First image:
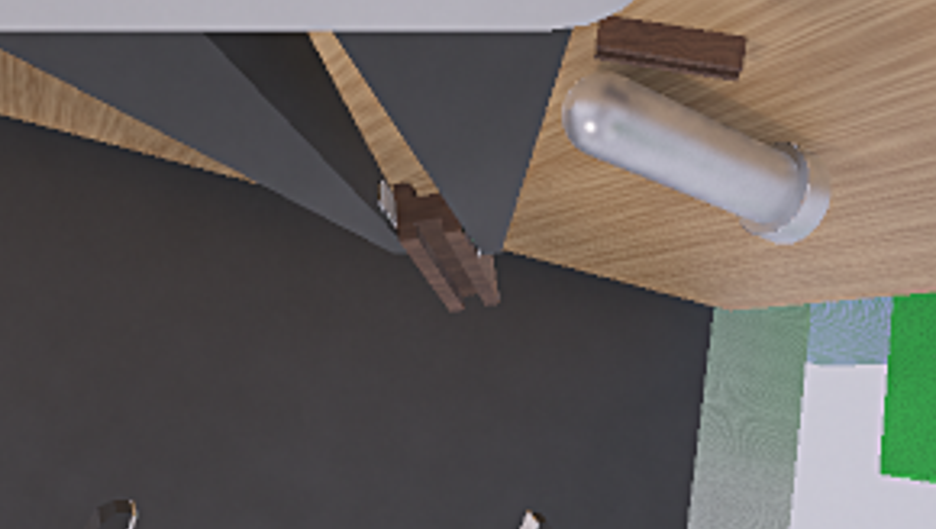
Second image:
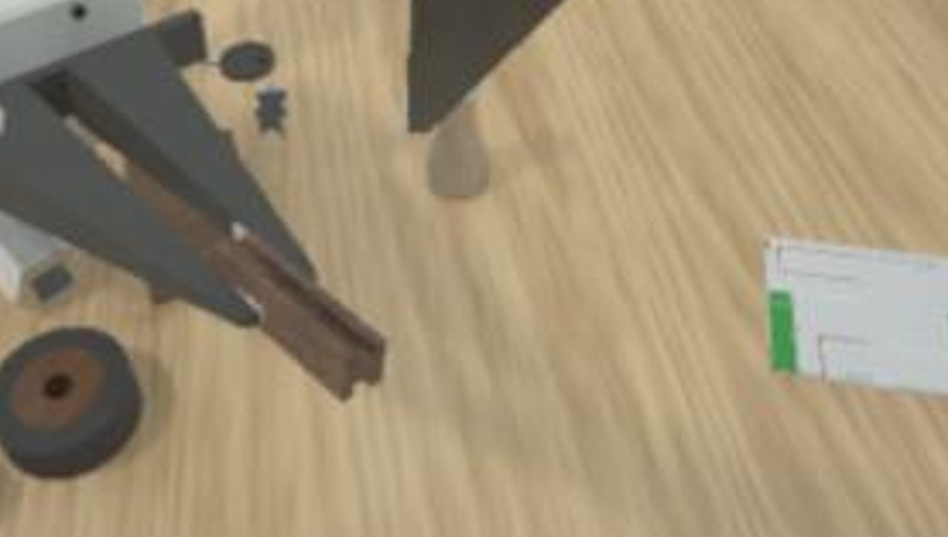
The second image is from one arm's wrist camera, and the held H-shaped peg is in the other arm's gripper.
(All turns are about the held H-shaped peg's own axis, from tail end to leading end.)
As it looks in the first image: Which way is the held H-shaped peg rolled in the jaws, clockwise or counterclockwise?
counterclockwise
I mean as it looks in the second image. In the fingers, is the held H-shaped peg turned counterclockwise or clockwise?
clockwise
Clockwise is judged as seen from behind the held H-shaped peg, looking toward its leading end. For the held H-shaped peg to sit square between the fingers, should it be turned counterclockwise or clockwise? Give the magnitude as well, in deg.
11.1 degrees clockwise
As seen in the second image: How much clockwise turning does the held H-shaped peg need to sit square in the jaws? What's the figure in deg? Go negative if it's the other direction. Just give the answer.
-11.1
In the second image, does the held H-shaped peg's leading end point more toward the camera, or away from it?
toward
